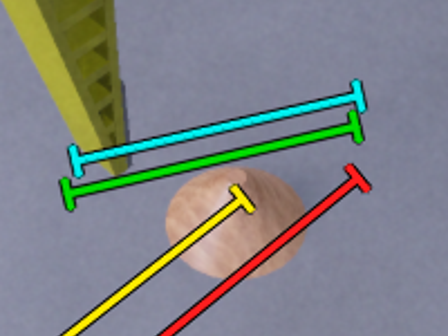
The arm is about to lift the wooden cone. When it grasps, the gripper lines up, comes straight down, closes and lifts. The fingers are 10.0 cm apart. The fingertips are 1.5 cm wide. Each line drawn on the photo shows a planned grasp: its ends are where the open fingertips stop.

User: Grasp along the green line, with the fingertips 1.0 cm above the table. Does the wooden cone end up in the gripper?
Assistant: No.
